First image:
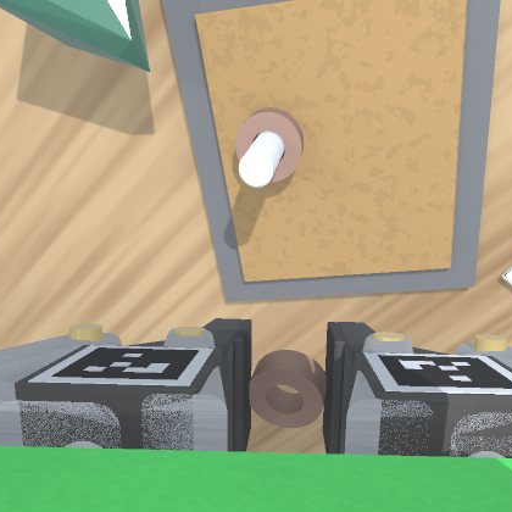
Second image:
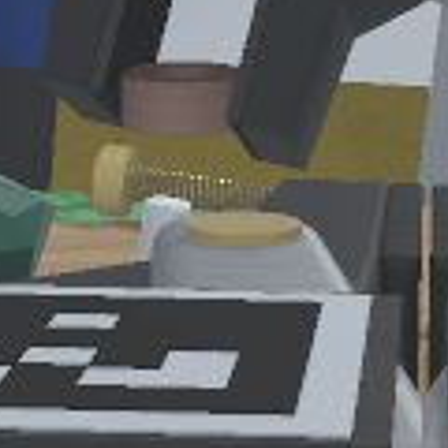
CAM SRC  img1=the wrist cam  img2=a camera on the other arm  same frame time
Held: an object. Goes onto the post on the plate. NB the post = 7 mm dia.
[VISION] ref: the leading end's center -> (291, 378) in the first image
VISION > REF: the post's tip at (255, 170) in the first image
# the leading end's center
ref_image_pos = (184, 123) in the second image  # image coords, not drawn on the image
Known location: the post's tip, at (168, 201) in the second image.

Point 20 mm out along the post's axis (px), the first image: (237, 201)
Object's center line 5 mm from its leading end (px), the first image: (286, 394)
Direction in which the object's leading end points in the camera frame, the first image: [0.20, -0.59, 0.78]
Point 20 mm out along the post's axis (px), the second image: (180, 68)
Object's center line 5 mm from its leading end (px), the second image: (183, 84)
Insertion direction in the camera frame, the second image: [-0.13, 0.96, 0.25]
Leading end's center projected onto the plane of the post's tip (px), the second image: (170, 267)
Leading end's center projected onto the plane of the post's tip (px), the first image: (298, 331)
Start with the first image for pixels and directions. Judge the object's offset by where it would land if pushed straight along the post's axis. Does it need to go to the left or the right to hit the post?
left
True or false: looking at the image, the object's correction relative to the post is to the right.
False
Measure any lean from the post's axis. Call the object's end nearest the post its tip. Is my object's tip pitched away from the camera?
No.
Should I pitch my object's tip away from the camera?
Yes.
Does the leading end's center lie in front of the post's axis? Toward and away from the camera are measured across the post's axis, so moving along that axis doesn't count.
No
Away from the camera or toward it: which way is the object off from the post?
away
